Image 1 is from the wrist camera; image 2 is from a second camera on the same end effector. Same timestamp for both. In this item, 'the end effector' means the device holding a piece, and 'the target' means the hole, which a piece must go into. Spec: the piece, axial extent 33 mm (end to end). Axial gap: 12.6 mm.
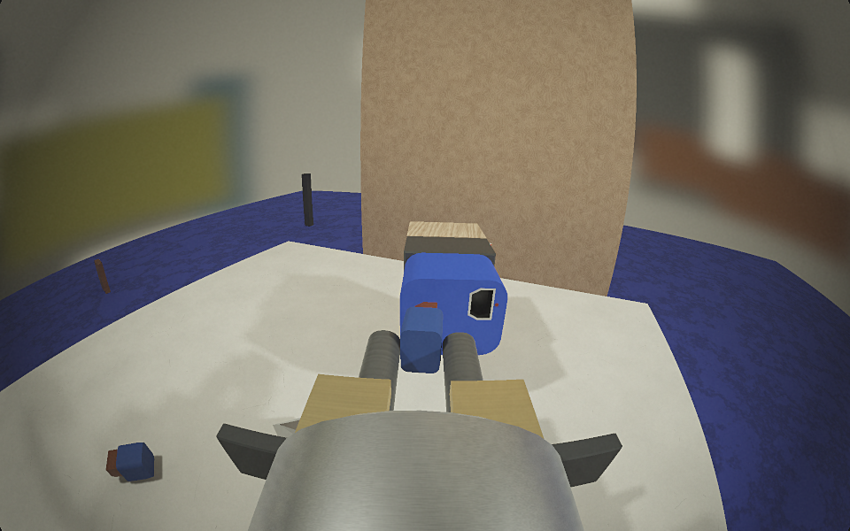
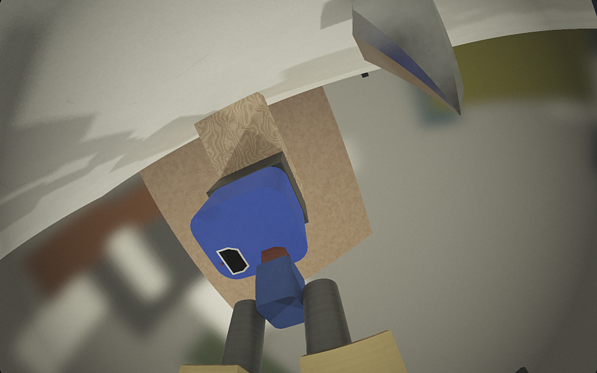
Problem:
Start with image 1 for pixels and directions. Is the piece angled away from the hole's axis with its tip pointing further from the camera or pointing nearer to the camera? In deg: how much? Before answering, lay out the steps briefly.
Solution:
If it were straight, the piece would be seen about 31° from end-on
It's seen about 26° from end-on
Its rear end leans 31 - 26 = 5° nearer to the camera, so its tip points further from the camera
=> further, 5 degrees

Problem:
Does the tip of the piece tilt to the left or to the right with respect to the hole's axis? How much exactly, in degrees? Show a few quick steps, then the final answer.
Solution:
Tip at [425, 317]
30 mm back along its center line: [420, 349]
If it were straight, that would be at [425, 355]
The difference has a component of 3.1 px to the left
At about 2.46 px/mm, that's 3.1 / 2.46 = 1.3 mm
Its rear end leans asin(1.3 / 30) = 2° that way, so its tip points to the right
=> right, 2 degrees

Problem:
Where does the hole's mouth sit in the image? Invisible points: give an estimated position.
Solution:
[481, 304]

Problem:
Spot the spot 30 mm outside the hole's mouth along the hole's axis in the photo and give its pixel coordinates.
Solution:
[491, 336]

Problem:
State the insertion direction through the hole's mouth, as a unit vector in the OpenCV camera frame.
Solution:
[0.00, -0.37, 0.93]

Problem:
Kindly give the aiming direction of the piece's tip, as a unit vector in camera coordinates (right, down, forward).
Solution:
[0.06, -0.28, 0.96]

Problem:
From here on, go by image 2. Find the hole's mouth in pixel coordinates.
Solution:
[234, 260]

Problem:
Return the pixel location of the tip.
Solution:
[279, 258]

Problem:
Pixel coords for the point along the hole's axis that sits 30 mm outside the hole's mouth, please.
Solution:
[221, 299]

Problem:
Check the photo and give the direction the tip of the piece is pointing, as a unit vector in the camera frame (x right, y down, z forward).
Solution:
[-0.13, -0.39, 0.91]

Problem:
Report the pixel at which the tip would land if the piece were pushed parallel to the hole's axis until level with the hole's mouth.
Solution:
[279, 244]

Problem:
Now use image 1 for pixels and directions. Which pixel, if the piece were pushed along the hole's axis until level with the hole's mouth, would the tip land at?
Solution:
[425, 304]
